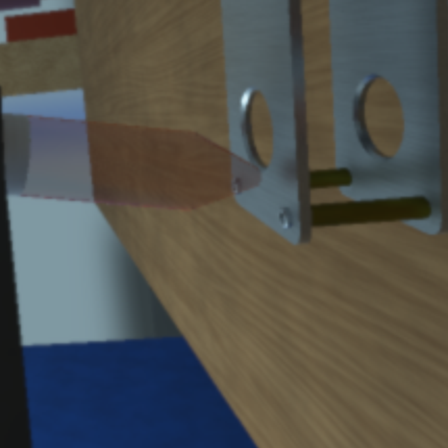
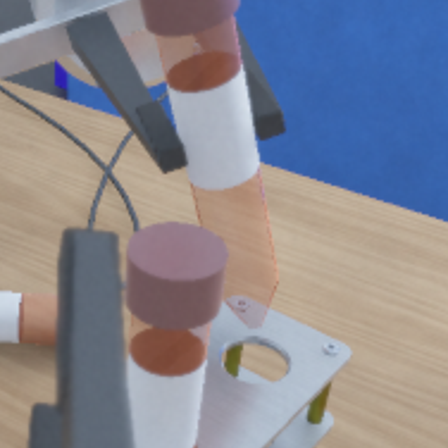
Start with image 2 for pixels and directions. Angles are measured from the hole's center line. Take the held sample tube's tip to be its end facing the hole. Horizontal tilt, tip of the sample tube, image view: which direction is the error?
Right

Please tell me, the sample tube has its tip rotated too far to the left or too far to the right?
Too far to the right.

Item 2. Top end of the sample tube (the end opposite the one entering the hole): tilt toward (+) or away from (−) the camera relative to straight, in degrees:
6.6°

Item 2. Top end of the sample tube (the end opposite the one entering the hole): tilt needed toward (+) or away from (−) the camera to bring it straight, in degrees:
-6.6°

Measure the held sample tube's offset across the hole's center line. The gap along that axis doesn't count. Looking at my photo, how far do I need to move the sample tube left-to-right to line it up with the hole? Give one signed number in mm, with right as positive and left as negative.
+1.7 mm

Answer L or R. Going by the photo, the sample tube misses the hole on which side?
L

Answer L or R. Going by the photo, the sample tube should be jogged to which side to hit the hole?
R

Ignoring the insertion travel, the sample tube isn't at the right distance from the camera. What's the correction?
Bring it closer to the camera.

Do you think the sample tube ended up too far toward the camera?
No
